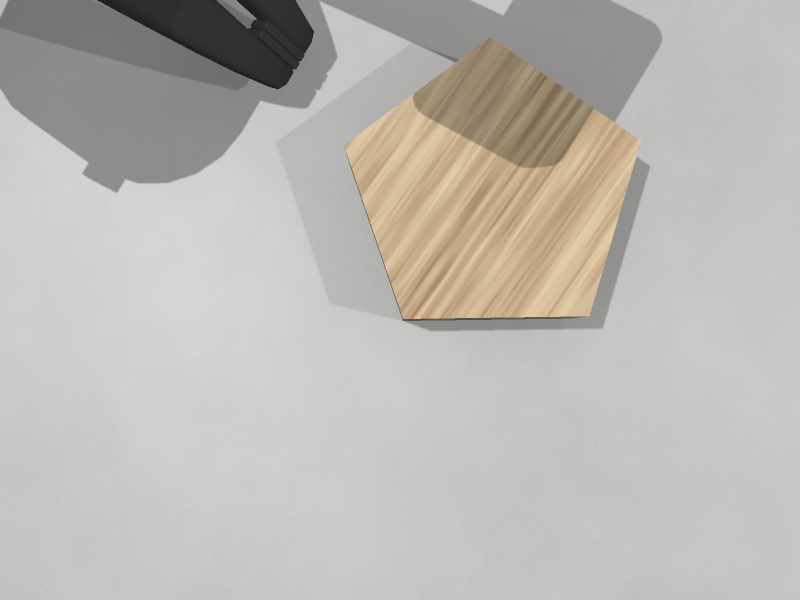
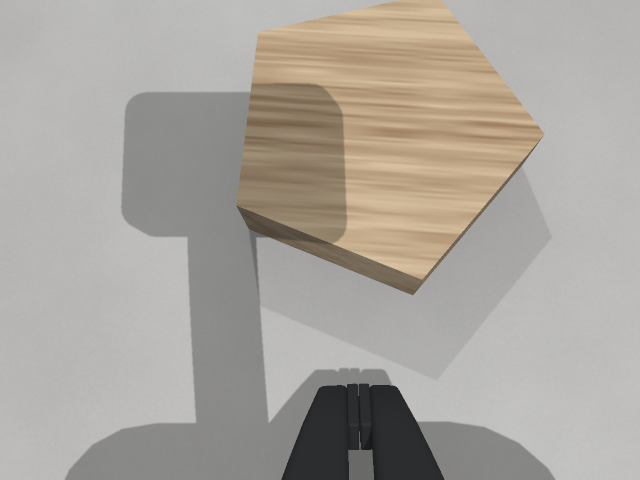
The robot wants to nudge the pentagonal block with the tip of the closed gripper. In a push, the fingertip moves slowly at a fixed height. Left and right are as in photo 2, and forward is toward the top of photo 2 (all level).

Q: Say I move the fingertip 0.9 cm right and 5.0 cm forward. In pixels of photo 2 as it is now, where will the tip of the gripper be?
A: [391, 196]

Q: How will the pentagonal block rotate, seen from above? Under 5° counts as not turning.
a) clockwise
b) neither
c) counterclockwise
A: c
